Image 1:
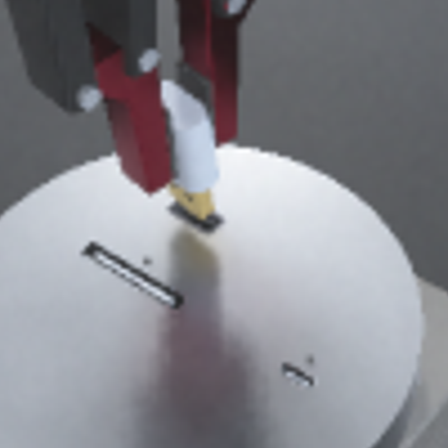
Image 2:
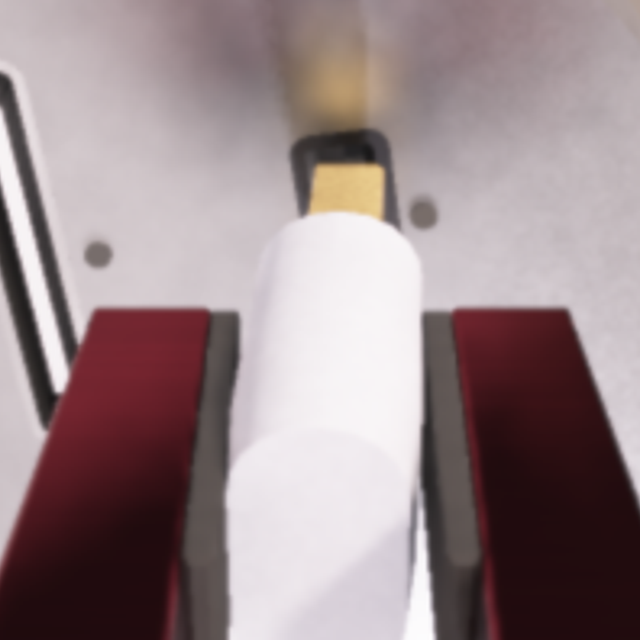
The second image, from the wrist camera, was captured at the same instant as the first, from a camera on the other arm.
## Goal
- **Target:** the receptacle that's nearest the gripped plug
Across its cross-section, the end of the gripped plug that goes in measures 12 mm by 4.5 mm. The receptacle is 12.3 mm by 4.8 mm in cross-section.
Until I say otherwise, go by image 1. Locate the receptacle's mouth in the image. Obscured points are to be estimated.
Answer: (196, 215)

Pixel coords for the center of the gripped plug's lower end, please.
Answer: (191, 201)

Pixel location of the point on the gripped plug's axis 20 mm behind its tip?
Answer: (180, 143)

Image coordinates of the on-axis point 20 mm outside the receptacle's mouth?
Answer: (188, 155)

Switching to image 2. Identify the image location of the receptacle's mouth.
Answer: (350, 223)

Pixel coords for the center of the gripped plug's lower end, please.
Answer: (349, 242)

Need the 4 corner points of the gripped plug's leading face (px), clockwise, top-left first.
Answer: (315, 163), (383, 164), (381, 317), (316, 315)

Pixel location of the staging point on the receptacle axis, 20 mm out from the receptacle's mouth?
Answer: (353, 385)

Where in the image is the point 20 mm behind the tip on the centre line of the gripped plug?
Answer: (332, 417)

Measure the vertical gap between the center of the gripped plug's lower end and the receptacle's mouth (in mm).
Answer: 4.2

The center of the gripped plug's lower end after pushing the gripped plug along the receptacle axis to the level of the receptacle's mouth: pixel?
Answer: (348, 213)

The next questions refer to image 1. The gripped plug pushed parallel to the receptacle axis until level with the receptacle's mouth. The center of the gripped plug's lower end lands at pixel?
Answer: (193, 213)

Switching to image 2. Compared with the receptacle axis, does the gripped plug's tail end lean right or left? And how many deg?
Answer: 3.1° left

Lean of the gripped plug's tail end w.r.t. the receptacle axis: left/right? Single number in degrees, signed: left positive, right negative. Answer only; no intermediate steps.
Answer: 3.1

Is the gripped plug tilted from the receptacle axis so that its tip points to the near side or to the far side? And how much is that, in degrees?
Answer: 0.5° to the near side

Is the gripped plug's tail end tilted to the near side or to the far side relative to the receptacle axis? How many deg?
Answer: 0.5° to the far side

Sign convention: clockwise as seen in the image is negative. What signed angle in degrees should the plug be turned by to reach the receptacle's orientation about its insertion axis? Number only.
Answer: 7.9

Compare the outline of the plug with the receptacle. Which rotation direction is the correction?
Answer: Counterclockwise

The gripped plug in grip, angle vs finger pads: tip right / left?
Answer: Right

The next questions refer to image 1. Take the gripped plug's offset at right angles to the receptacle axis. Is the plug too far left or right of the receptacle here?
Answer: left

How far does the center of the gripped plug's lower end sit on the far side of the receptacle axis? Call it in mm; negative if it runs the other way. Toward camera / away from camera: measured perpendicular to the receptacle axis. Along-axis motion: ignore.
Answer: 0.6

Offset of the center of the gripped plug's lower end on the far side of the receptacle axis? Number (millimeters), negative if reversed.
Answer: 0.6
